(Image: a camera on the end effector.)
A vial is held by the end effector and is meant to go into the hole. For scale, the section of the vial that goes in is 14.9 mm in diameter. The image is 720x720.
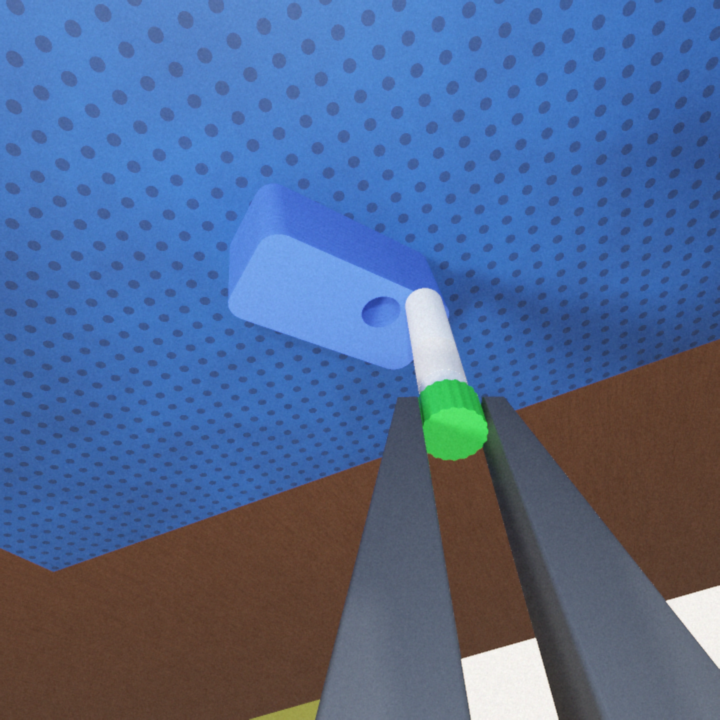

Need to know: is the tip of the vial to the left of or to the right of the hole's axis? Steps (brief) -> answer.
Tip at (423, 304), hole at (381, 312)
Gap along the axis ≈ 2.0 mm
Pushed straight in, it lands at (422, 301)
Its miss has a component of 42.7 px to the right
Scale that way ≈ 2.47 px/mm
Offset = 42.7 / 2.47 = 17.3 mm
Final answer: right
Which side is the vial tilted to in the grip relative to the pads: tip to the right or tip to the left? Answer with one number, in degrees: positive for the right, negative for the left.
0
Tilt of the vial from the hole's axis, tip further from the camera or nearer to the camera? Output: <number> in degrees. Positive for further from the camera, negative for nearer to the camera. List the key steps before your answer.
If it were straight, the vial would be seen about 42° from end-on
It's seen about 26° from end-on
Its back end leans 42 - 26 = 16° nearer to the camera, so its tip points further from the camera
Final answer: 16
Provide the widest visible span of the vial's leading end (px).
33 px
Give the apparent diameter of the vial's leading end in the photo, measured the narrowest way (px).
30 px
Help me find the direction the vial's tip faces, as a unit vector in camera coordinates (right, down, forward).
[0.00, -0.52, 0.85]
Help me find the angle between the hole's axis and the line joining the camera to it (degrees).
41°
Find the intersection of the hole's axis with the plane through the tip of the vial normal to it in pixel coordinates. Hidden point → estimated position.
(382, 315)
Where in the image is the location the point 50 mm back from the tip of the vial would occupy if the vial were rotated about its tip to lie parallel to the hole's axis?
(459, 397)
